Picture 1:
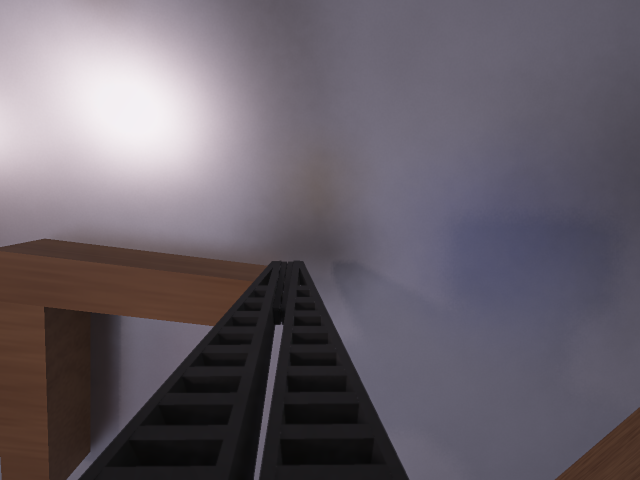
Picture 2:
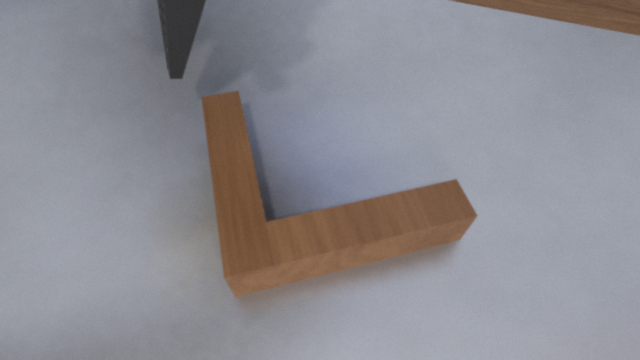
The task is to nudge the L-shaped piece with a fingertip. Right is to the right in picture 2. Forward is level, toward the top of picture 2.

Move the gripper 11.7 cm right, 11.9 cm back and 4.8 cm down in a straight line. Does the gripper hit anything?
Yes.
